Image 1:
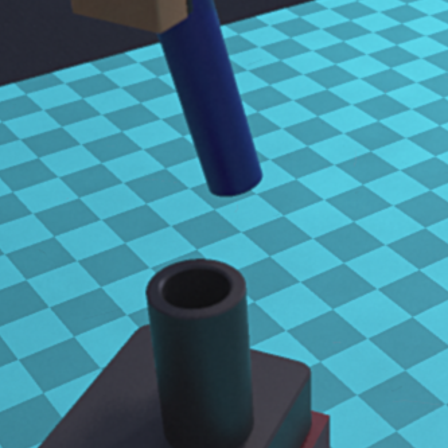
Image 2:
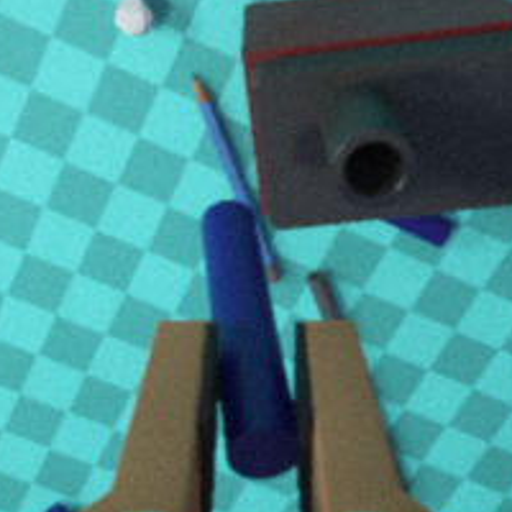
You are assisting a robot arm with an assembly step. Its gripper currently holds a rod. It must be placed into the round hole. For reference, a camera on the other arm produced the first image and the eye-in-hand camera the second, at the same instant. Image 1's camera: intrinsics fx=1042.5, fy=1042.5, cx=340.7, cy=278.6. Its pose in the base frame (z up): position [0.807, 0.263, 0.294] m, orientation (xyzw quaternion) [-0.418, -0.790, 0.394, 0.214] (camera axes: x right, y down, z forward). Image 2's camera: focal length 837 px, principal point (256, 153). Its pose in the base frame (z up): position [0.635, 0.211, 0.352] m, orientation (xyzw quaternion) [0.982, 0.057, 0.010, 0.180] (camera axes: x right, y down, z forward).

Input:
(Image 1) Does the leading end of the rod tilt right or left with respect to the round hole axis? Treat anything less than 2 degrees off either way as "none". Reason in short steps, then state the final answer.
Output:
Leading end at (235, 180)
30 mm back along its center line: (201, 72)
If it were straight, that would be at (228, 68)
The difference has a component of 27.0 px left
At about 4.4 px/mm, that's 27.0 / 4.4 = 6.1 mm
Its rear end leans asin(6.1 / 30) = 12° that way, so its leading end points right
So: Right

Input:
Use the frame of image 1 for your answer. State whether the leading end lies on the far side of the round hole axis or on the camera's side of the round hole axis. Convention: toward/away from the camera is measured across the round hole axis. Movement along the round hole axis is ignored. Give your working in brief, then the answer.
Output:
Image 1: leading end at (235, 180), round hole at (195, 286)
Image 2: leading end at (227, 222), round hole at (375, 170)
Let g be the gap along the axis, d the offset away from image 1's camera, and s the offset to the right in image 1
s ≈ 10.9 mm
In image 1 it looks 25.0 mm out along the axis: 0.8 g + 0.6 d - 0.02 s = 25.0
In image 2 it looks -39.3 mm across the axis (right is positive): -0.97 d - 0.25 s = -39.3
Solving: g = 3.2 mm, d = 37.7 mm
So: Far side
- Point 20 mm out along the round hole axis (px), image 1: (188, 209)
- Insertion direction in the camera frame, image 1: [-0.01, 0.80, 0.60]
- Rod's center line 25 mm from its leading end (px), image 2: (237, 285)
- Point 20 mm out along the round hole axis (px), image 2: (386, 202)
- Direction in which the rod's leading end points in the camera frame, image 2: [-0.12, -0.50, 0.86]
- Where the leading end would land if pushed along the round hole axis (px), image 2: (228, 217)
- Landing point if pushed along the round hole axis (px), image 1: (236, 191)

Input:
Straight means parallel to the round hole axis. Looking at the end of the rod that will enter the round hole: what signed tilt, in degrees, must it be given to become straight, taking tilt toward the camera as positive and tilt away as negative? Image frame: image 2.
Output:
-10°

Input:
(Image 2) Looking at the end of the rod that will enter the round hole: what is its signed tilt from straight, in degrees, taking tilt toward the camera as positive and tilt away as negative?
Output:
10°
